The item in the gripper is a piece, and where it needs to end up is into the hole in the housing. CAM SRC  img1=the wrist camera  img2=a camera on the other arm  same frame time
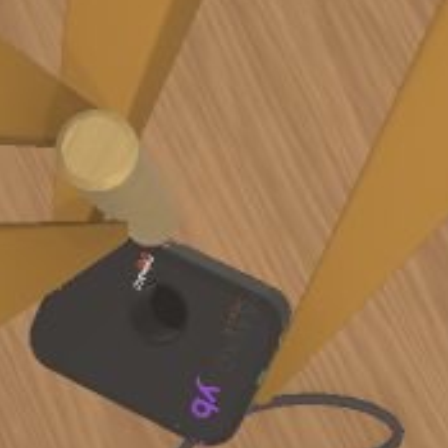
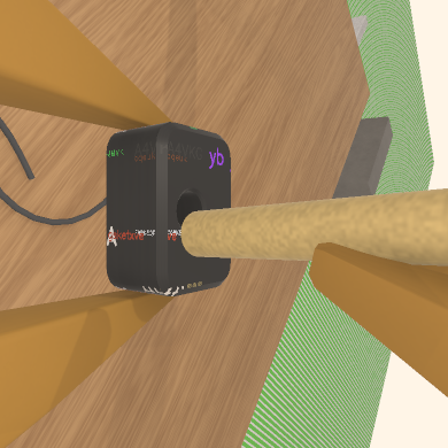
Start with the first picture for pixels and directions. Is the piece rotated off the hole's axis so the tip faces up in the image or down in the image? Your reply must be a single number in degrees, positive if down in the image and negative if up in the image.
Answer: +9
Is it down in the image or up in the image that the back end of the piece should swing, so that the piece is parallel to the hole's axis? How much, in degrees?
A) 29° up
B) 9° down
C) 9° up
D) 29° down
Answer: B
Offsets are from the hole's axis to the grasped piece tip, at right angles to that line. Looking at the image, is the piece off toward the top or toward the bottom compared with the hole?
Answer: It's off toward the top of the image.
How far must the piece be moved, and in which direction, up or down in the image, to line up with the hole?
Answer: 19 mm down
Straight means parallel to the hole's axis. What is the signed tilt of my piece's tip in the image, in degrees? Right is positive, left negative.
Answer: -7°
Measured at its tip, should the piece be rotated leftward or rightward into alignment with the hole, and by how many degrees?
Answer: Rightward, 7°
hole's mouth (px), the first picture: (156, 313)
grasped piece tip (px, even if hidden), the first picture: (151, 219)
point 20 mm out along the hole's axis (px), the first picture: (130, 326)
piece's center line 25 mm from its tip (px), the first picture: (133, 196)
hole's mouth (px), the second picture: (192, 211)
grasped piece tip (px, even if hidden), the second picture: (195, 233)
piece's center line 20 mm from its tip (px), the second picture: (264, 232)
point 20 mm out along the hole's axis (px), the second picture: (253, 210)
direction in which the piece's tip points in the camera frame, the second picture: [-0.65, 0.05, 0.75]
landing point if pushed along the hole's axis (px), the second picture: (143, 232)
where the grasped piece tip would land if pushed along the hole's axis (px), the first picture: (170, 217)
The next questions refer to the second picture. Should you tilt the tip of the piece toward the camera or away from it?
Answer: toward
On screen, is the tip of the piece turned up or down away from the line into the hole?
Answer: down
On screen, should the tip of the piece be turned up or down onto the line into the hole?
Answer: up
